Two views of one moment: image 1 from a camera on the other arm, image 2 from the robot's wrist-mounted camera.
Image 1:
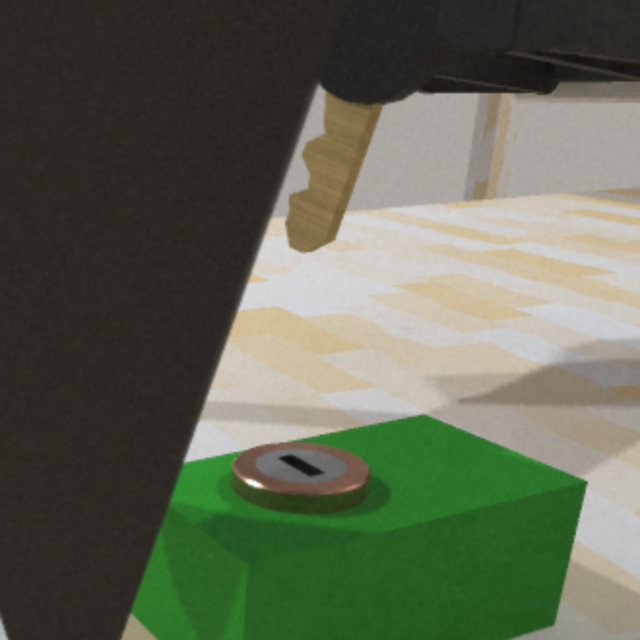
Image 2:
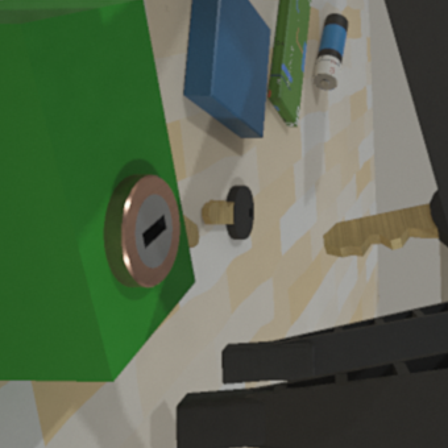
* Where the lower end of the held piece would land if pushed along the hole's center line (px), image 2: (148,242)
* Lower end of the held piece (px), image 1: (300,249)
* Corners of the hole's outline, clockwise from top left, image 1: (276,457), (292,454), (326,473), (309,477)

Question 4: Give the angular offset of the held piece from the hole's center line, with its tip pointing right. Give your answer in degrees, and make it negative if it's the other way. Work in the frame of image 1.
-14

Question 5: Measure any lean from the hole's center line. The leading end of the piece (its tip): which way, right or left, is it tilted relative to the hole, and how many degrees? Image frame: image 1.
Left, 14°
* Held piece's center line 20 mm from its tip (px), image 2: (424,223)
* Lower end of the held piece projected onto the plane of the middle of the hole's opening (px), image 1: (284,460)
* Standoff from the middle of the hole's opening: 34.9 mm

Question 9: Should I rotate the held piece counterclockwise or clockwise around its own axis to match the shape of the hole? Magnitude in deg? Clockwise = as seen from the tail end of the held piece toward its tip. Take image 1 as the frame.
Clockwise, 17 degrees
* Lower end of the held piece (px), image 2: (324,244)
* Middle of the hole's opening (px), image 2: (154,231)
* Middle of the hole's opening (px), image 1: (300,465)

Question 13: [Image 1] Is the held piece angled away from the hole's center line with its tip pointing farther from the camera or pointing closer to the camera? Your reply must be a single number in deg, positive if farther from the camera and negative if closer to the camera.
6

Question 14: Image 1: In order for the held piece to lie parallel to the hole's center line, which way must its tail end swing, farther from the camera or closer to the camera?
Farther
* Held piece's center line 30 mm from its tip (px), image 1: (373,33)

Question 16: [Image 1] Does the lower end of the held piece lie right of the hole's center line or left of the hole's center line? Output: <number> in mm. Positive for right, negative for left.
-2.7

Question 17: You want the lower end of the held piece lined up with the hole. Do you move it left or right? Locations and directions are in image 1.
Right

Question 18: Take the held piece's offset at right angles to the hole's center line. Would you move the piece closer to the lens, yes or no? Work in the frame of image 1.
Yes

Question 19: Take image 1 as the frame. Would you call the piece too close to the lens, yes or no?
No
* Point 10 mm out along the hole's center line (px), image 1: (305,408)
